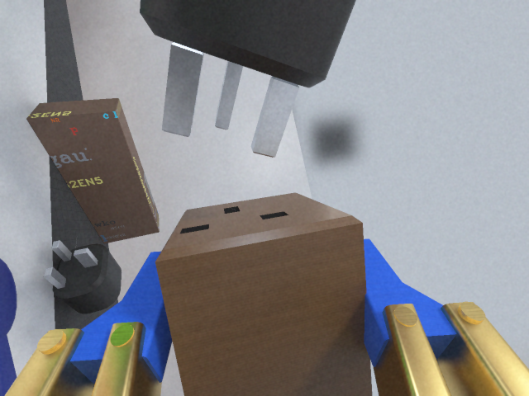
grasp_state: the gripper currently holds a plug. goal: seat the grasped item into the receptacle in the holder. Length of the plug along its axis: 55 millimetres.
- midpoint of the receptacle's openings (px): (233, 214)
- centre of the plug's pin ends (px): (221, 132)
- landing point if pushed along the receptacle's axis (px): (234, 216)
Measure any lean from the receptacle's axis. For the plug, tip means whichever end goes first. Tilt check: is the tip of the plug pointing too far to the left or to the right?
left
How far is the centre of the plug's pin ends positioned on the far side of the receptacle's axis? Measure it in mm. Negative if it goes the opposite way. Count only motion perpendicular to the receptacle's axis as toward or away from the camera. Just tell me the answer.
-2
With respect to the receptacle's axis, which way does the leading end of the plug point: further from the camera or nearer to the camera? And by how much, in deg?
further, 23 degrees
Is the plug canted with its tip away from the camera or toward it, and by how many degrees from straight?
Tip away from the camera, 23°
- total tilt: 30 degrees
